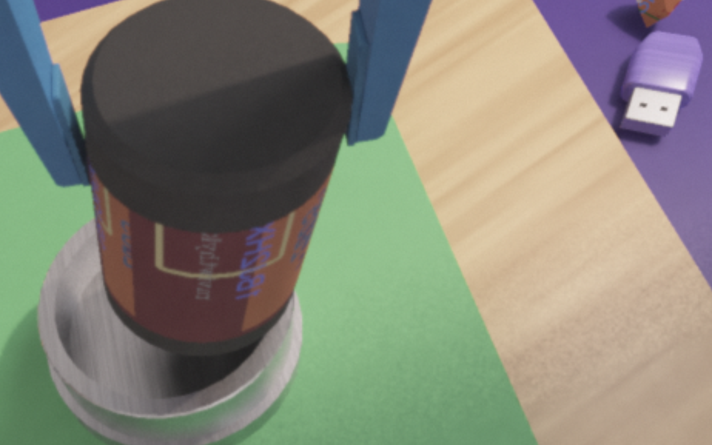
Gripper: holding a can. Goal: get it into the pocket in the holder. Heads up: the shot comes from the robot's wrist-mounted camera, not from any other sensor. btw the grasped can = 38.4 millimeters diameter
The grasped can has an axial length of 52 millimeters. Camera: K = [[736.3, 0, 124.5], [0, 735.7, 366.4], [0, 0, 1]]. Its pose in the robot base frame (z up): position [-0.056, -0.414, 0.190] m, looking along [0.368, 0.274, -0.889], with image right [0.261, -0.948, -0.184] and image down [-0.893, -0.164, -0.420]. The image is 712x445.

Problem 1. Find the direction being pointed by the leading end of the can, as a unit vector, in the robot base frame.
[-0.04, 0.14, -0.99]
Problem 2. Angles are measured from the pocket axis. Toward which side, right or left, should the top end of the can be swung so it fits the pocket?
left
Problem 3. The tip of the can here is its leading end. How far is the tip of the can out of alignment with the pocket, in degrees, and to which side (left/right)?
8 degrees, left
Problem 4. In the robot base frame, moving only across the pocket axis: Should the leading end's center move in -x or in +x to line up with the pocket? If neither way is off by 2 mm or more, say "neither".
-x
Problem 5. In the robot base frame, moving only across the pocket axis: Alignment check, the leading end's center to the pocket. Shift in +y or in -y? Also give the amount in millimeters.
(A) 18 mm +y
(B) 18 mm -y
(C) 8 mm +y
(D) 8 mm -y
C
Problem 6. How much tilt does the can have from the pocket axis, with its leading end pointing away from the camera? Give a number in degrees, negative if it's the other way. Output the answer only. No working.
1
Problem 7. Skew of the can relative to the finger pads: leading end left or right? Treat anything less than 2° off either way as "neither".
Left
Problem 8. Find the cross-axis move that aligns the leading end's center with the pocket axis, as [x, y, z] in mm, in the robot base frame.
[-2.7, 7.8, 0.0]
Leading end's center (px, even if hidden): [197, 275]
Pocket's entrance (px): [161, 296]
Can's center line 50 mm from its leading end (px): [215, 85]
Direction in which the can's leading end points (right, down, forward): [0.04, 0.42, 0.90]
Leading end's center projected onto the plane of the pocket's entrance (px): [200, 290]
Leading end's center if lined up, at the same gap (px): [157, 281]
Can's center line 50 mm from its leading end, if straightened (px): [163, 89]
